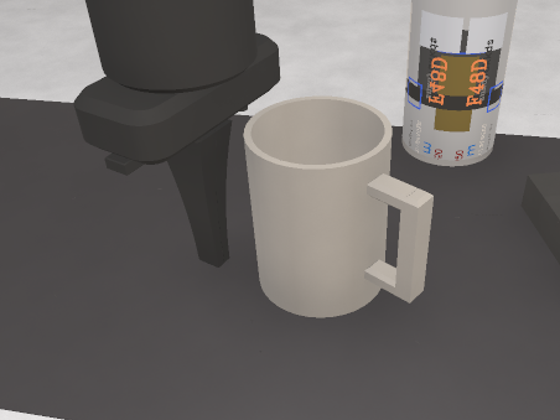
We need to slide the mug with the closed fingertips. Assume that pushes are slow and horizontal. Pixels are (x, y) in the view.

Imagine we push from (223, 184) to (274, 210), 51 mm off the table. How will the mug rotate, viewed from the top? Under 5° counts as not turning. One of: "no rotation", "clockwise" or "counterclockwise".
counterclockwise
